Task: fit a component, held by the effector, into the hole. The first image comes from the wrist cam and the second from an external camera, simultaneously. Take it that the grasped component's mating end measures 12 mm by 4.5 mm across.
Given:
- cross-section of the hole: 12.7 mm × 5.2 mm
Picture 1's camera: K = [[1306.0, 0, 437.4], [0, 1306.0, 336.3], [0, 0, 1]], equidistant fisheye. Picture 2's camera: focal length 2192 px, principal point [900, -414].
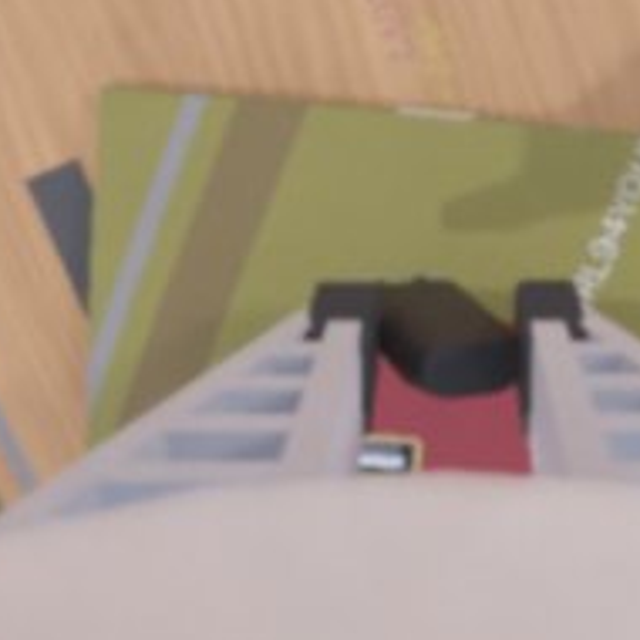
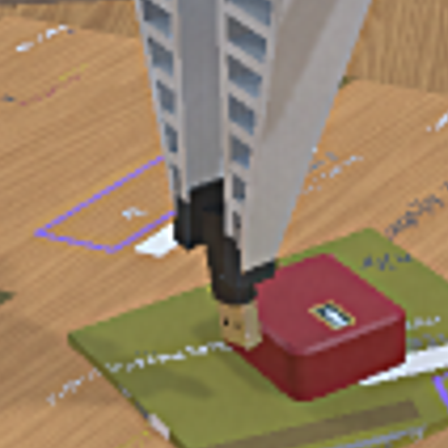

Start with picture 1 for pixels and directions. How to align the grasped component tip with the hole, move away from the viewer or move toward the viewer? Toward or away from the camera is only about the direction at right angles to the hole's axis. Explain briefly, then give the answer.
Picture 1: tip at [389, 286], hole at [370, 457]
Picture 2: tip at [242, 340], hole at [333, 315]
Let g be the gap along the axis, d the offset away from picture 1's camera, and s the offset to the right in picture 1
s ≈ 8.6 mm
In picture 1 it looks -21.9 mm out along the axis: 0.42 g + 0.91 d - 0.05 s = -21.9
In picture 2 it looks -3.5 mm out along the axis: 0.88 g + 0.34 d + 0.32 s = -3.5
Solving: g = 2.4 mm, d = -24.7 mm
=> Away
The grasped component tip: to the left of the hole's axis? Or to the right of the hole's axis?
Right
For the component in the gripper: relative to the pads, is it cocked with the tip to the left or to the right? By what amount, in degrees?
16° left
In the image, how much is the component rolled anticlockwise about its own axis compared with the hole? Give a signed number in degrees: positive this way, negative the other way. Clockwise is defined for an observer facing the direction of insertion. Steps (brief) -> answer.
Across its tip, its midline runs from [345, 290] to [432, 282]
Matched to the hole, that would run from [345, 284] to [432, 287]
So it's rolled about 7° anticlockwise
=> 7
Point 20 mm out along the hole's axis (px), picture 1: [383, 520]
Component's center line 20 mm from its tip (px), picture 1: [429, 327]
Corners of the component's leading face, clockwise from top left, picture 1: [345, 273], [432, 266], [432, 298], [346, 306]
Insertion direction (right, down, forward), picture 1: [-0.13, -0.32, 0.94]
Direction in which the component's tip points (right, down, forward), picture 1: [-0.28, -0.28, 0.92]
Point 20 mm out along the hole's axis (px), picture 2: [330, 247]
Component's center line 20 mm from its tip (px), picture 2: [230, 268]
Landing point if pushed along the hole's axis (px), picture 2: [243, 350]
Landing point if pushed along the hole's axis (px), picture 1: [387, 280]
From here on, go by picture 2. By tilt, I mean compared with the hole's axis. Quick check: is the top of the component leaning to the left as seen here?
Yes.
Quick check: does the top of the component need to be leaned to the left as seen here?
No.
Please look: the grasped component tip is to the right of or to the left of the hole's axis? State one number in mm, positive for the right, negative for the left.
-23.6
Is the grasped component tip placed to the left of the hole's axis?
Yes
